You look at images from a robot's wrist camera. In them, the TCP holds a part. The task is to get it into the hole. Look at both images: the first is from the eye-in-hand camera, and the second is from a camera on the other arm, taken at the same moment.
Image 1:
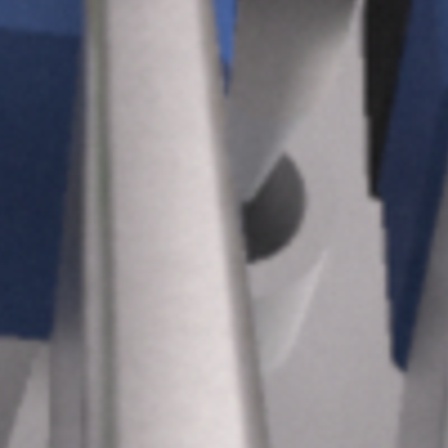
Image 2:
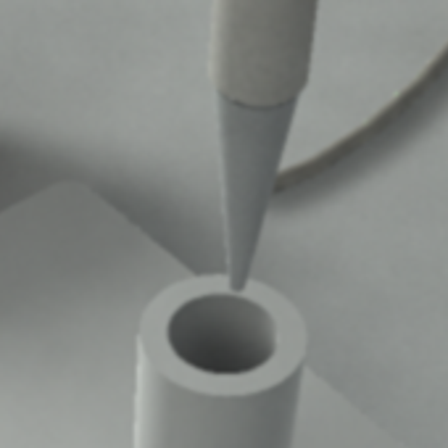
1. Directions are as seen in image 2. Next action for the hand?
It's lined up and straight, so guide it straight in.
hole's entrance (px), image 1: x=242, y=197
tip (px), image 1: x=244, y=191
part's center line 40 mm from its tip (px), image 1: x=285, y=15
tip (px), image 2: x=237, y=286
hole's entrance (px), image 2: x=223, y=333
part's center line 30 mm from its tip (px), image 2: x=257, y=80
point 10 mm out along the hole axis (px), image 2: x=228, y=272
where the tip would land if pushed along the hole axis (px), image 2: x=233, y=326
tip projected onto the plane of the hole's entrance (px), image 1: x=239, y=214
